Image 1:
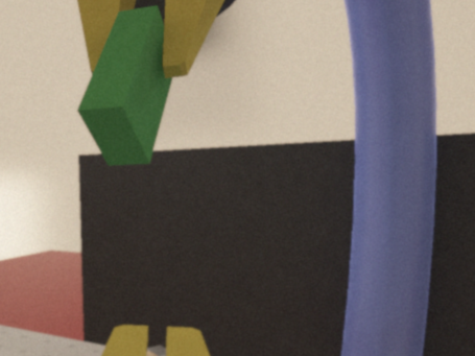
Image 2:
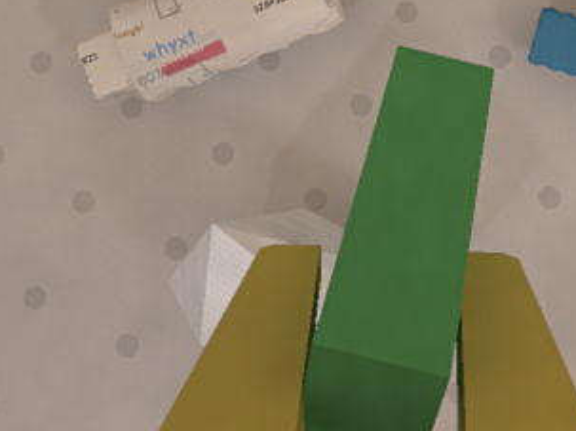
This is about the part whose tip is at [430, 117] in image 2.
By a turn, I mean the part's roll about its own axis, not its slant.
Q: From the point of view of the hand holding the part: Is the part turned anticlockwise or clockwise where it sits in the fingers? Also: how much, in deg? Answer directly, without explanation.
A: Clockwise, 7°
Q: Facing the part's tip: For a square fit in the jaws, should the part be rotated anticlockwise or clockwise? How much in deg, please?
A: Clockwise, 7°
